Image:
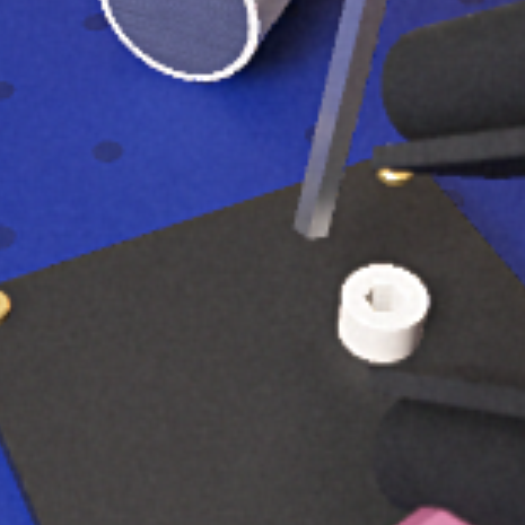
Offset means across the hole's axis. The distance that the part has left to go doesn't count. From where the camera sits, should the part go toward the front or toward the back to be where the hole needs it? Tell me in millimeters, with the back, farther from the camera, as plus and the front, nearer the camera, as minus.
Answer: -3.9 mm
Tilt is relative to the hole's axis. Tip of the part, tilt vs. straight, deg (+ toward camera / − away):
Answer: 4.9°
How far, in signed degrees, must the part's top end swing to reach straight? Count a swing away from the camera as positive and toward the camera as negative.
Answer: -4.9°
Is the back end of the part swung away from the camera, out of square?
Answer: Yes
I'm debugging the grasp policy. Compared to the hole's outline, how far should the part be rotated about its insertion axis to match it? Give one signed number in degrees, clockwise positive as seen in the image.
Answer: 17.6°
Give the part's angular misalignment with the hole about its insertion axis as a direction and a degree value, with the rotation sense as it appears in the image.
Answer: anticlockwise 17.6 deg
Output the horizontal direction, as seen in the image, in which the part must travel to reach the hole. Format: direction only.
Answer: right
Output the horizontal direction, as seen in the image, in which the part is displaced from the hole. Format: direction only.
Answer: left
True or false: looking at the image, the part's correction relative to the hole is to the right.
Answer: True
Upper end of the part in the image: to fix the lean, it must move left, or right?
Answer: left
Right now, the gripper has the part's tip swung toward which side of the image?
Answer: Left
